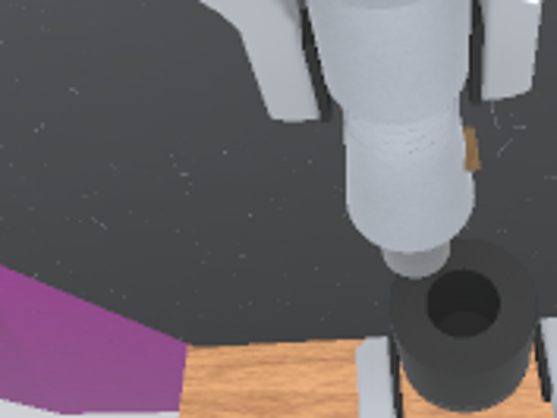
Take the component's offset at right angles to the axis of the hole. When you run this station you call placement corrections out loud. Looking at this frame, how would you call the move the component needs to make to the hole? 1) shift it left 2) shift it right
2
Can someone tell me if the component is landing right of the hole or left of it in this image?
It's landing left of it.
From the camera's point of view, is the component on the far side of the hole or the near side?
The far side
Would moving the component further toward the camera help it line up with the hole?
Yes
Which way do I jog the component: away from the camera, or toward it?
toward
